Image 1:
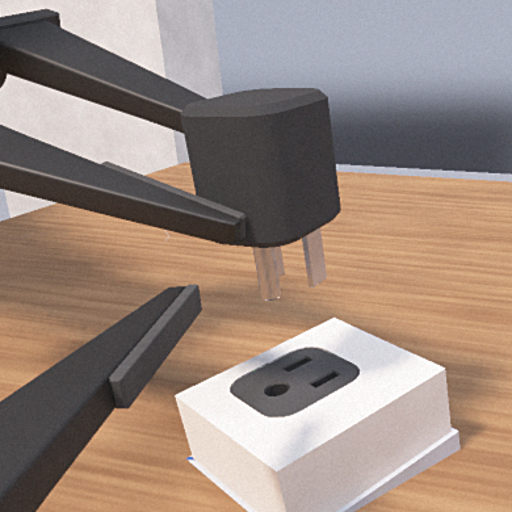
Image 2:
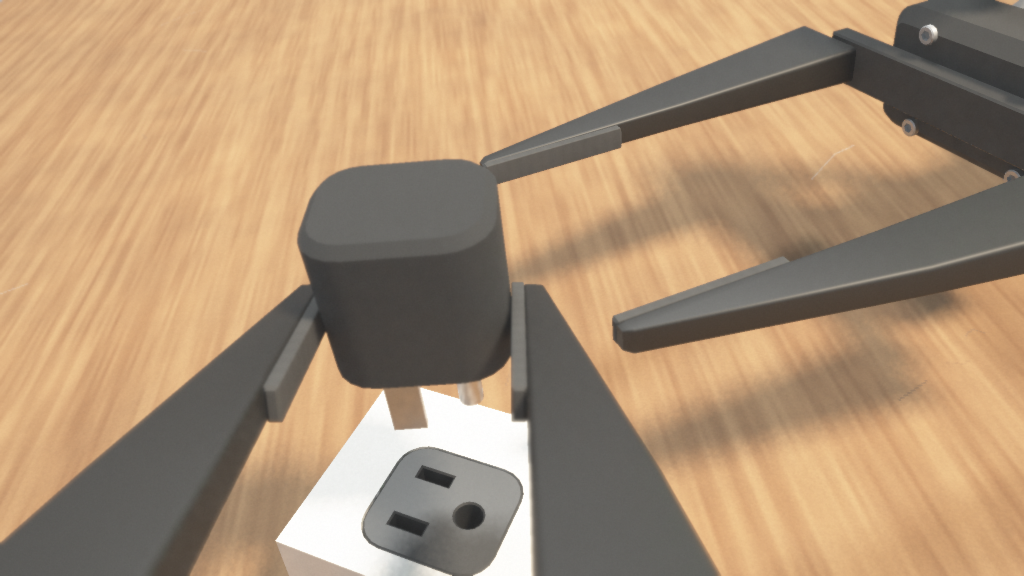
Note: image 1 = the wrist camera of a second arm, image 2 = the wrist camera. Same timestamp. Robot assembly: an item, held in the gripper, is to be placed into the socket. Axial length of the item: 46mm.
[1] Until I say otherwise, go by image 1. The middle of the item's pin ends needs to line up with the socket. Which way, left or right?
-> left
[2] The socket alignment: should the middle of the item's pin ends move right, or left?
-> left
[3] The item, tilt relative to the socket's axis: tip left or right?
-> left
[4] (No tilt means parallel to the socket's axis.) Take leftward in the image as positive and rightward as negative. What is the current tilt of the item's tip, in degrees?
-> 2°
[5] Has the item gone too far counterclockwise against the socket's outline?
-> Yes
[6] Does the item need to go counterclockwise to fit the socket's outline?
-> No
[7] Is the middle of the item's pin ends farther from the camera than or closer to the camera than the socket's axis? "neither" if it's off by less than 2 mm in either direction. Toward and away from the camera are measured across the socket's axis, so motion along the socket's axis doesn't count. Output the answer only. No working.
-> closer
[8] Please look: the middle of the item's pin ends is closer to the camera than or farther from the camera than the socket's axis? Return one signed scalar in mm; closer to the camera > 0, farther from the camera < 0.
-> 4
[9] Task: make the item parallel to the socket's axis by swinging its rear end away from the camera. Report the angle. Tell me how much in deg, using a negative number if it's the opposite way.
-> -3
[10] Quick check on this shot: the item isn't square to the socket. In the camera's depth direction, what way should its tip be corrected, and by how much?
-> Away from the camera, 3°
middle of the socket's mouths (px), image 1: (295, 379)
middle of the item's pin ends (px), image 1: (285, 288)
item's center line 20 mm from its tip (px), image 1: (273, 210)
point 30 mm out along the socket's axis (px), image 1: (274, 278)
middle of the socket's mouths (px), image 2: (443, 507)
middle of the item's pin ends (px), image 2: (441, 400)
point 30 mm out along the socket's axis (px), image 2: (429, 411)
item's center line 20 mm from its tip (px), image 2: (424, 323)
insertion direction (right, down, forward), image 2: [0.03, 0.77, 0.64]
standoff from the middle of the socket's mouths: 29 mm
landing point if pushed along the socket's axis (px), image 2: (453, 490)
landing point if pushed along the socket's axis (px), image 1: (304, 385)
